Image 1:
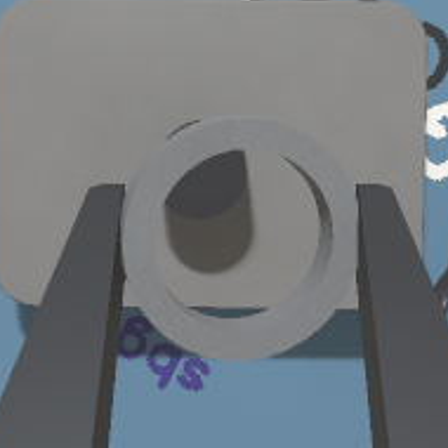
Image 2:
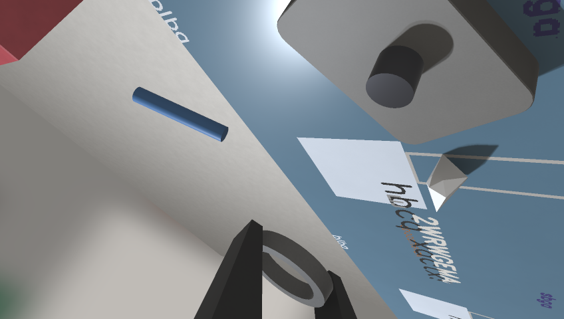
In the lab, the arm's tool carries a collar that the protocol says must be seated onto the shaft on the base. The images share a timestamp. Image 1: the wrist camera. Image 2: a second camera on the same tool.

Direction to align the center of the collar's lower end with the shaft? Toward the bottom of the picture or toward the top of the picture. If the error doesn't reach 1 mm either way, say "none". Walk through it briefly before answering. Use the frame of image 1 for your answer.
Leading end at (235, 231), shaft at (199, 172)
Gap along the axis ≈ 89.4 mm
Pushed straight on, it lands at (237, 163)
Its miss has a component of 8.5 px toward the top of the picture
Scale that way ≈ 4.31 px/mm
Offset = 8.5 / 4.31 = 2.0 mm
So: down
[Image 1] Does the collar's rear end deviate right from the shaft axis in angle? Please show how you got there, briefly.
Leading end at (235, 231)
10 mm back along its center line: (252, 246)
If it were straight, that would be at (235, 245)
The difference has a component of 17.7 px right
At about 7.88 px/mm, that's 17.7 / 7.88 = 2.2 mm
Its rear end leans asin(2.2 / 10) = 13° that way, so its leading end points left
So: yes
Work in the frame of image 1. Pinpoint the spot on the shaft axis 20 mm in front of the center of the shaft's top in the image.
(195, 182)
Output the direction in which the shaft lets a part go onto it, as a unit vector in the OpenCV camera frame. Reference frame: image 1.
[0.00, -0.05, 1.00]
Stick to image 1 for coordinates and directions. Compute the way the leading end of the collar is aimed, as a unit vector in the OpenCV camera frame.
[-0.22, -0.07, 0.97]
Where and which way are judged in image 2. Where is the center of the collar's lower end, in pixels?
(292, 262)
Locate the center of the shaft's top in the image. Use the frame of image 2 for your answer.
(389, 91)
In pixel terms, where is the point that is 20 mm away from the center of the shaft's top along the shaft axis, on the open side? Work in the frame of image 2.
(375, 124)
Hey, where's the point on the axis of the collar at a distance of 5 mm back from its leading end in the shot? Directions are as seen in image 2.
(284, 273)
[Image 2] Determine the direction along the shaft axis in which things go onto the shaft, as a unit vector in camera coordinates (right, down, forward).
[0.42, -0.79, 0.44]
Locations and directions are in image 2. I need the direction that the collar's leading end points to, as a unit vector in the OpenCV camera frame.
[0.57, -0.64, 0.52]
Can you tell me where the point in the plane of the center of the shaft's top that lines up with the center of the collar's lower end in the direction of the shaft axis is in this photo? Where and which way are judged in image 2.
(372, 81)
